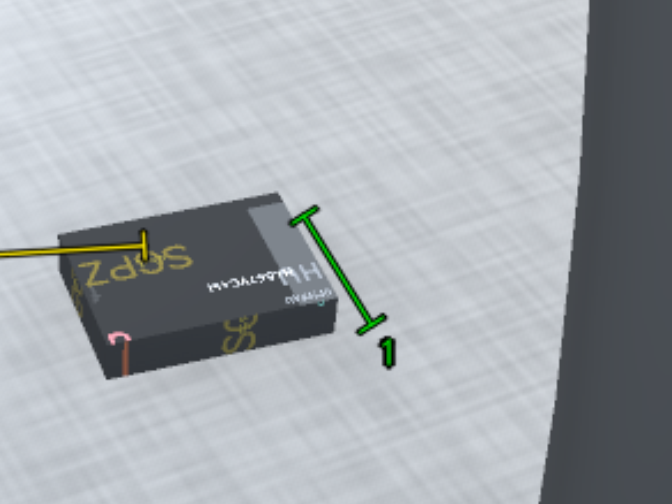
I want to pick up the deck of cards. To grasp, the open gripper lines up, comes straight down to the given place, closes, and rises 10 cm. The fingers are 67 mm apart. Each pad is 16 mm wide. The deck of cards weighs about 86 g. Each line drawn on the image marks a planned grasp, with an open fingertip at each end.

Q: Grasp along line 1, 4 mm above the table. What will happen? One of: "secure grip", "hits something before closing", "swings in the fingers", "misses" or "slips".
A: misses
